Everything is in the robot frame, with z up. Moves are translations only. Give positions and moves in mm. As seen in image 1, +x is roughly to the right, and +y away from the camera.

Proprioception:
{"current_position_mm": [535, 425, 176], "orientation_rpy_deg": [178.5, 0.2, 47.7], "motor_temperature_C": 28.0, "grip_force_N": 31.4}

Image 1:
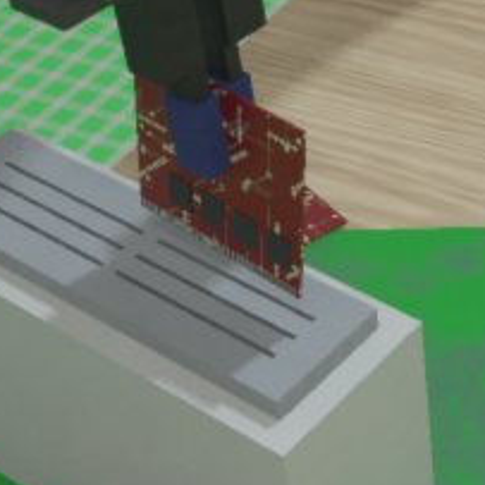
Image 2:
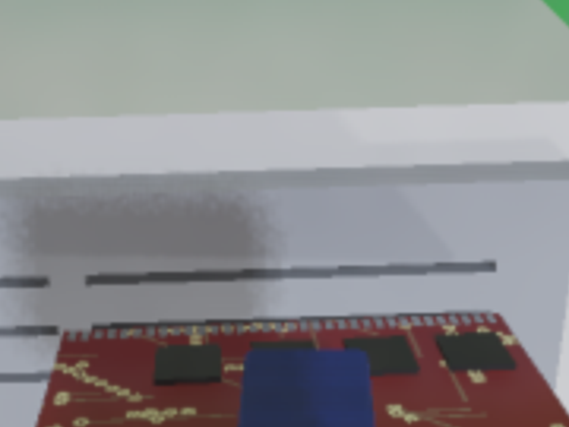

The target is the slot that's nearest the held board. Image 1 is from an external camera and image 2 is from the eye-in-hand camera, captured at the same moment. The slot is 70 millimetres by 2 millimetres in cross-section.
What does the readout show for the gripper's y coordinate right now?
425
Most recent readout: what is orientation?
[178.5, 0.2, 47.7]
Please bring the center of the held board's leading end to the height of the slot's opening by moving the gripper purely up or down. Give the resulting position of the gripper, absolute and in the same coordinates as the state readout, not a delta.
[535, 425, 162]
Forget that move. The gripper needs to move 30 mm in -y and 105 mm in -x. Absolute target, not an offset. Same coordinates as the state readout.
[430, 395, 176]
